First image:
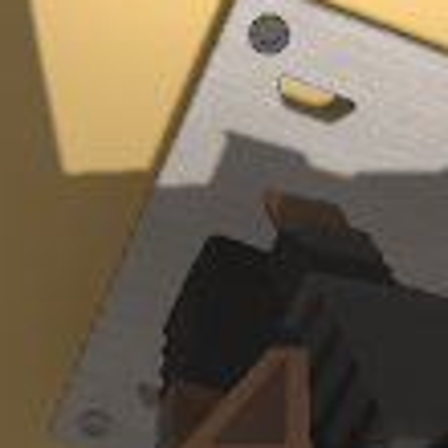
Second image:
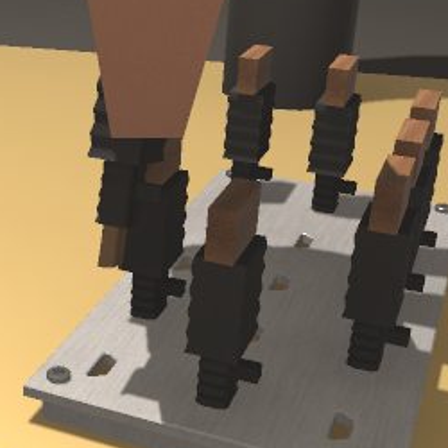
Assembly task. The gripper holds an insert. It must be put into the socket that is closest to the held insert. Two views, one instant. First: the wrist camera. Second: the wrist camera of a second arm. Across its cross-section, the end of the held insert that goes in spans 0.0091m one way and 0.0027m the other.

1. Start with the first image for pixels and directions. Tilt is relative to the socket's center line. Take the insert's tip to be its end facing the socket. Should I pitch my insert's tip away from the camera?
Yes.
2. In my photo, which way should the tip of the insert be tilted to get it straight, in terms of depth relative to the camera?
Away from the camera
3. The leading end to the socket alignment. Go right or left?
right
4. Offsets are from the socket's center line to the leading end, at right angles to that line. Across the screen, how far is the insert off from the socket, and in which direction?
4 mm to the left
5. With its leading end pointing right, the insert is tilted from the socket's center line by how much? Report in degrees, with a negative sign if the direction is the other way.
-12
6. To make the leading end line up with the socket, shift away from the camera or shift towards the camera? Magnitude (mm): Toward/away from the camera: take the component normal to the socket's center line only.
0 mm
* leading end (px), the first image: x=295, y=205
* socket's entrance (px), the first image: x=313, y=103
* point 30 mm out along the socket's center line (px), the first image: x=333, y=219
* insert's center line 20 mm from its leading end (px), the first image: x=357, y=322
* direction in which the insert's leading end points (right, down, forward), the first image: [-0.28, -0.37, 0.89]
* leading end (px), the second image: x=111, y=264
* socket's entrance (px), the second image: x=103, y=365
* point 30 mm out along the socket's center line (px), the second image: x=108, y=236
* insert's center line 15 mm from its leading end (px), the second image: x=122, y=190
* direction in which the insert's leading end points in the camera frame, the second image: [-0.13, 0.97, 0.19]
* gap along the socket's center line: 25 mm
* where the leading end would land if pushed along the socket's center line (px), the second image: x=107, y=374
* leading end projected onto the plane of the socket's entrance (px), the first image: x=284, y=109
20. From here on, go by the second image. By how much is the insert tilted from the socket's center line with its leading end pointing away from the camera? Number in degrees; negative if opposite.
-14
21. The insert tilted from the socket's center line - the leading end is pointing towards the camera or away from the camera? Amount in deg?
14° towards
